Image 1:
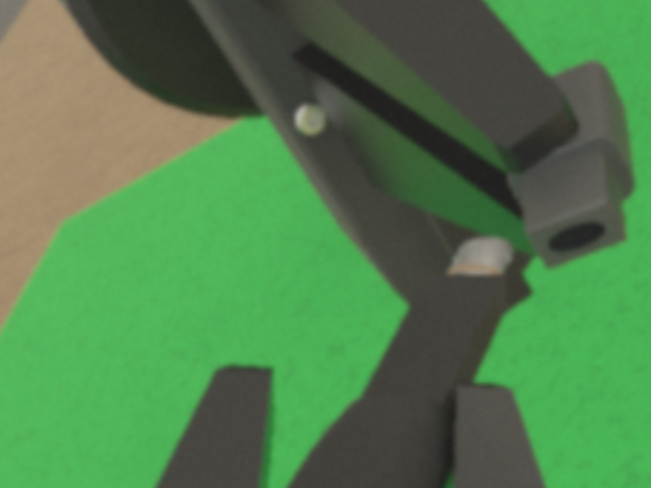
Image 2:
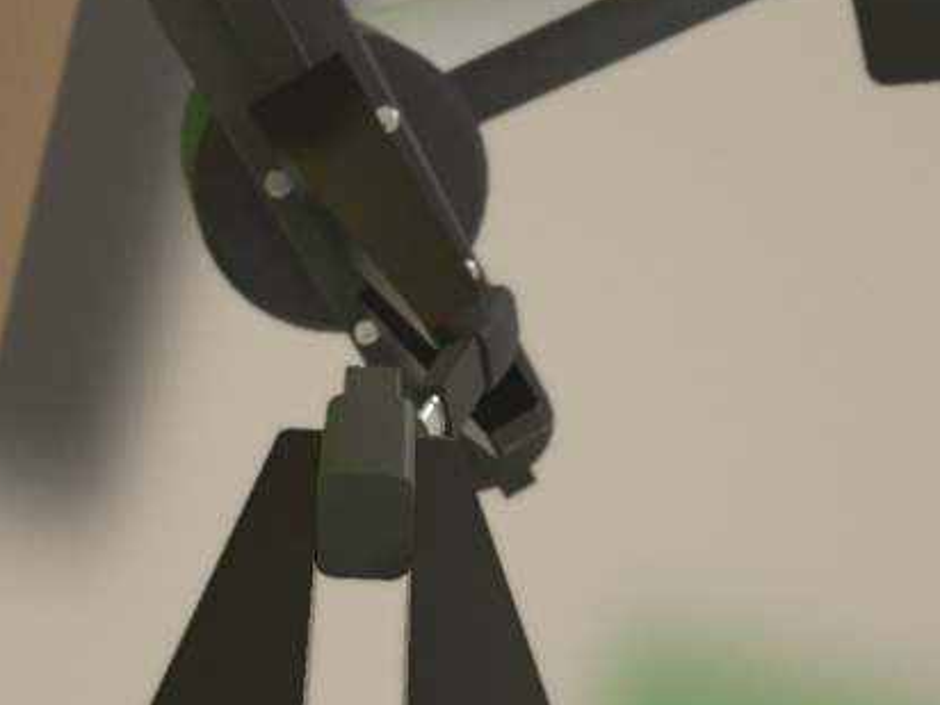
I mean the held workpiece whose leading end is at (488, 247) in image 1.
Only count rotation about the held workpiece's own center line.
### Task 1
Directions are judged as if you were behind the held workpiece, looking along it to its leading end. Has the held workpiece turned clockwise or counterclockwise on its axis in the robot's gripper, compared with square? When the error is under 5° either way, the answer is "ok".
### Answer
counterclockwise

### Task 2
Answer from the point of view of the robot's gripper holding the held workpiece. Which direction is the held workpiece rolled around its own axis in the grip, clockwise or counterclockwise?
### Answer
counterclockwise

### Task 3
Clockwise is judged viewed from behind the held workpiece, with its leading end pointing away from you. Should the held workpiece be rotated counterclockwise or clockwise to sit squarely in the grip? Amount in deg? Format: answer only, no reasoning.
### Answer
14.2° clockwise
